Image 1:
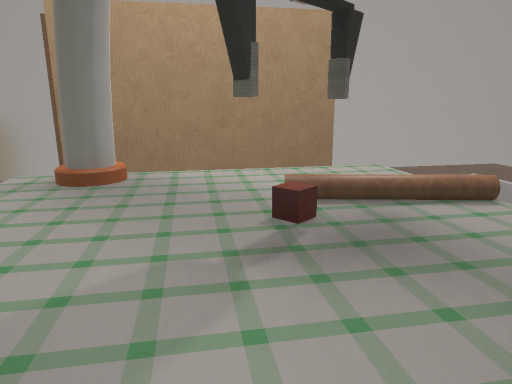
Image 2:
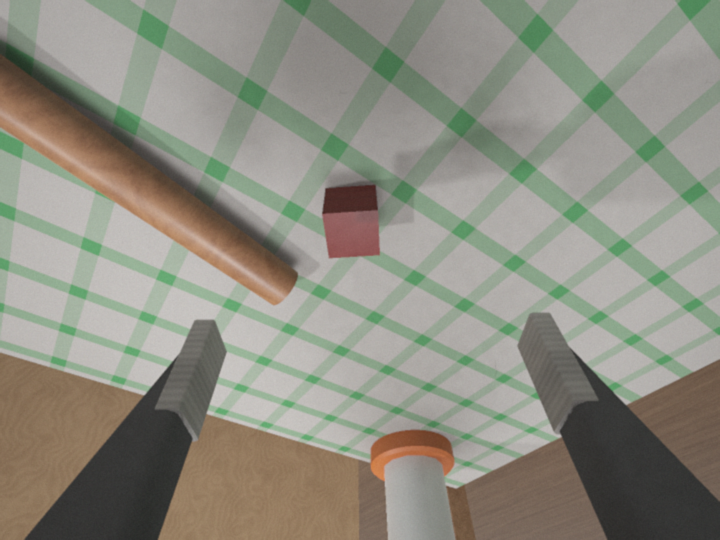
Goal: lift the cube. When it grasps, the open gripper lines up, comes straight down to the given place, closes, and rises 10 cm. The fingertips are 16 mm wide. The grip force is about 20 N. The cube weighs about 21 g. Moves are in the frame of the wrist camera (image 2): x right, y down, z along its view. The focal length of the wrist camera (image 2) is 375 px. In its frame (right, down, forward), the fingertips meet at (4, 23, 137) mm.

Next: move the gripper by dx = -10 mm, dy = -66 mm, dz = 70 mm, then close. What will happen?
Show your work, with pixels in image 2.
Open fingertips: (250, 195) and (449, 191)
Their height above the table: 8 mm
Way in: clear.
The fingers overlap it by 21 mm from their tips.
Width at the pads: 28 mm
Once gripped, the pads press on it head-on.
Weight: about 21 g
Center of mass: (352, 221), 12 mm horizontally from the middle of where it's gripped
The pads can hold that.
Answer: It's held firmly, and lifts cleanly.

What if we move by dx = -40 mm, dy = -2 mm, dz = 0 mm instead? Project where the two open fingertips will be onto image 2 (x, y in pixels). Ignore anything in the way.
(112, 330) and (412, 323)

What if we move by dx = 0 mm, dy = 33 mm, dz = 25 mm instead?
(242, 401) and (497, 396)

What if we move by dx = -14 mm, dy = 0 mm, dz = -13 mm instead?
(165, 343) and (497, 336)

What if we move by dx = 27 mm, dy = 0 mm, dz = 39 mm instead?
(310, 321) and (543, 316)
